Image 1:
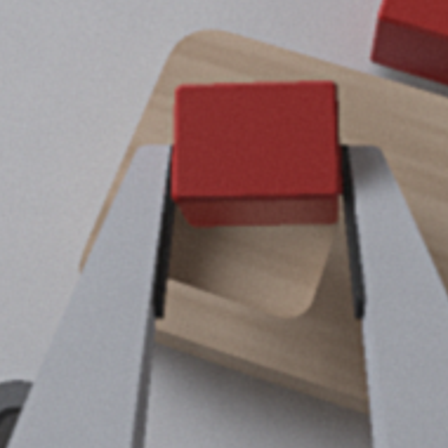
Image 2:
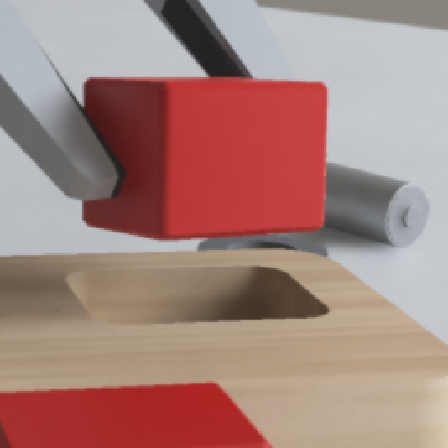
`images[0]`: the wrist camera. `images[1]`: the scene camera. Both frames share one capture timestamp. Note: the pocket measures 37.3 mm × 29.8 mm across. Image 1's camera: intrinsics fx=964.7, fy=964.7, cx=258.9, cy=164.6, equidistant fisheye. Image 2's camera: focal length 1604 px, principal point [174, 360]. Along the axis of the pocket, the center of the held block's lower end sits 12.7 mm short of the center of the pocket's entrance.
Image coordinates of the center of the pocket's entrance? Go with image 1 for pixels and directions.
[241, 230]

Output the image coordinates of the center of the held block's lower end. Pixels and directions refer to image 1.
[263, 172]

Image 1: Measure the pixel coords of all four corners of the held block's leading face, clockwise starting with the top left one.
[194, 125], [332, 121], [334, 220], [192, 223]

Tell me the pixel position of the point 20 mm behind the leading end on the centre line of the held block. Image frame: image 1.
[256, 141]

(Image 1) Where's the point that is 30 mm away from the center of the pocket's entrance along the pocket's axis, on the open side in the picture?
[235, 175]

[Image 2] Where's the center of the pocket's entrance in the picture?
[194, 293]

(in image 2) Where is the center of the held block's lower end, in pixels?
[202, 228]

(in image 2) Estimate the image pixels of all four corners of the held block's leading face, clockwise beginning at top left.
[86, 225], [236, 217], [318, 231], [163, 241]

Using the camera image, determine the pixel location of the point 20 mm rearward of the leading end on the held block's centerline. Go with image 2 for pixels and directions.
[205, 92]

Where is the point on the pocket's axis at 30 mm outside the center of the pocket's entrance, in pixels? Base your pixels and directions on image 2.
[203, 101]

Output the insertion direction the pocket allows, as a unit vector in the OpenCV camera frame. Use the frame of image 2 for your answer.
[-0.04, 0.95, 0.32]

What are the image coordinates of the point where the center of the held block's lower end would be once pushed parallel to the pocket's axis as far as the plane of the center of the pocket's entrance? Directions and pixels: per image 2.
[198, 310]

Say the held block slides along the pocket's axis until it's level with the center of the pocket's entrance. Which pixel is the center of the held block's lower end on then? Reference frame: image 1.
[263, 195]

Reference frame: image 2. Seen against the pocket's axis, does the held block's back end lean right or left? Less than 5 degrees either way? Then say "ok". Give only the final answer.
ok

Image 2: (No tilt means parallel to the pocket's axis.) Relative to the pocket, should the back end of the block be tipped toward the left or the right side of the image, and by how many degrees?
Toward the right side, 2 degrees

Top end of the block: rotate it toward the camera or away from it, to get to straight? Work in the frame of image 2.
Toward

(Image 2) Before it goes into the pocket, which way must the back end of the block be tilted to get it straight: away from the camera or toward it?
The back end must be tilted 7° toward the camera.

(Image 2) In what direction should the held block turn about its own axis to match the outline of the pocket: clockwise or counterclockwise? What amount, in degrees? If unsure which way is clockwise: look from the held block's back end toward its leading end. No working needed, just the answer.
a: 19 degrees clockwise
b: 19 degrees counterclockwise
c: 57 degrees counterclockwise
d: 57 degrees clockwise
a

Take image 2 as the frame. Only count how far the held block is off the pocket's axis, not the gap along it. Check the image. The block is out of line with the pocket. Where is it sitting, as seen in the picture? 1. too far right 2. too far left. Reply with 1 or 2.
1

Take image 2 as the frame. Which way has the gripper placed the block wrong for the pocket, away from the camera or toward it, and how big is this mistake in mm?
Toward the camera, 9 mm.

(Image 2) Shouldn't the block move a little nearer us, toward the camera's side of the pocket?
No
